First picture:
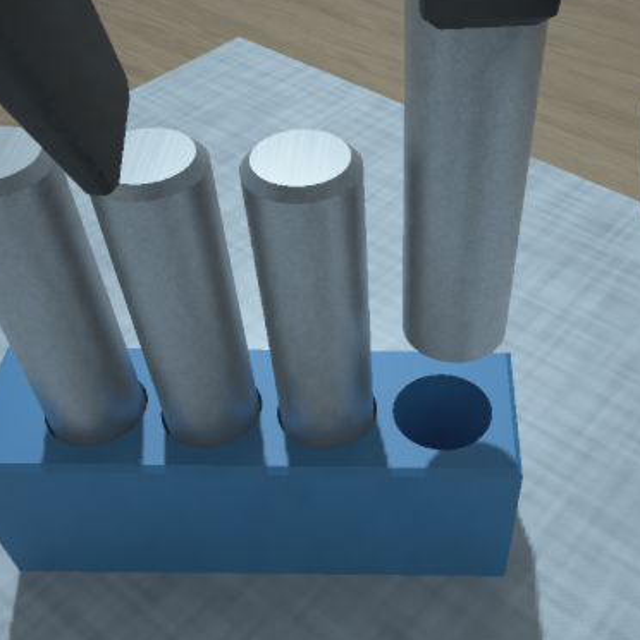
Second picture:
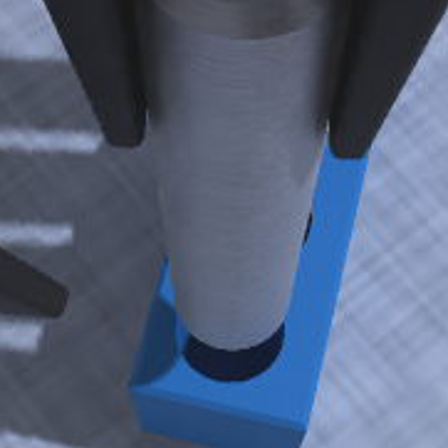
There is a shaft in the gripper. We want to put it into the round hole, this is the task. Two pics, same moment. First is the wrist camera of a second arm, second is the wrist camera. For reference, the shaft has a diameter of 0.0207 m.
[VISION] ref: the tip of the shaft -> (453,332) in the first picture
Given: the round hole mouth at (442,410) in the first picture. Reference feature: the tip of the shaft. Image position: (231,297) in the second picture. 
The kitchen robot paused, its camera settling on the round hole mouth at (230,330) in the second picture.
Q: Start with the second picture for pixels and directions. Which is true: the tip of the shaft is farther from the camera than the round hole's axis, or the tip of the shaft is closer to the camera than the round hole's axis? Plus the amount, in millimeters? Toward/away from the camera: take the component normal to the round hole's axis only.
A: 1.4 mm closer
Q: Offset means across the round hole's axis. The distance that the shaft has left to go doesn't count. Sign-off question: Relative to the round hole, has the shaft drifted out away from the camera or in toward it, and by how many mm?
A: In toward the camera, 1.4 mm
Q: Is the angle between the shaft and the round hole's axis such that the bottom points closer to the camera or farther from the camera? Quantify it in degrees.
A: 0 degrees
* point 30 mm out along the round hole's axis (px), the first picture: (447,312)
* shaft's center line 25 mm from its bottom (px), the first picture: (460,232)
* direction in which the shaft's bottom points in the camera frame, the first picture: [-0.01, 0.66, 0.75]
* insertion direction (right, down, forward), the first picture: [-0.01, 0.66, 0.75]
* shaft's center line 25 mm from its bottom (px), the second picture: (233,245)
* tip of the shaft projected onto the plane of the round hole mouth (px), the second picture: (230,336)
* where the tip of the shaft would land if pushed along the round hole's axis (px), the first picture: (448,409)
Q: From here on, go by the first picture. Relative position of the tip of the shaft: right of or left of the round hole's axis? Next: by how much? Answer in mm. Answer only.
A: 1.4 mm right
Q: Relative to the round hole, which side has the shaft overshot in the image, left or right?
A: Right
